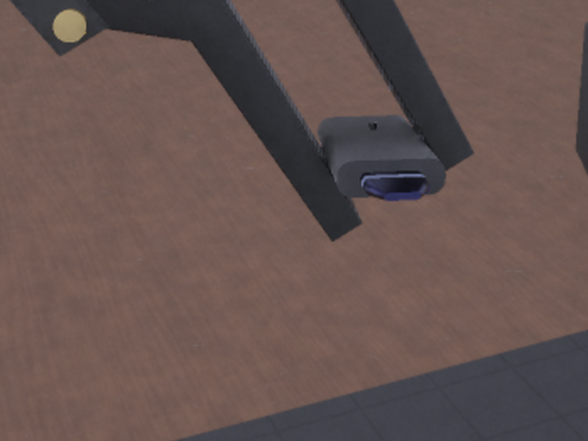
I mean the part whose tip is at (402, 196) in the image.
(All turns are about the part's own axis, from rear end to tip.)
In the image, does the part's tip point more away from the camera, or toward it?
Toward

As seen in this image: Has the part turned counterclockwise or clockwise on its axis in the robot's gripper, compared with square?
Clockwise

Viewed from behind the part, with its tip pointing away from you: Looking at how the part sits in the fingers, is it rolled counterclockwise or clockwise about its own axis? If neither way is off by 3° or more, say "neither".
Counterclockwise

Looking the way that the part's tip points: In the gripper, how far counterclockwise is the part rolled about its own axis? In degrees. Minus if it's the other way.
30

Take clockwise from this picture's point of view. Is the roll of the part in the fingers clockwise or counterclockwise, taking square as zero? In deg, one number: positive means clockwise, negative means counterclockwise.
30
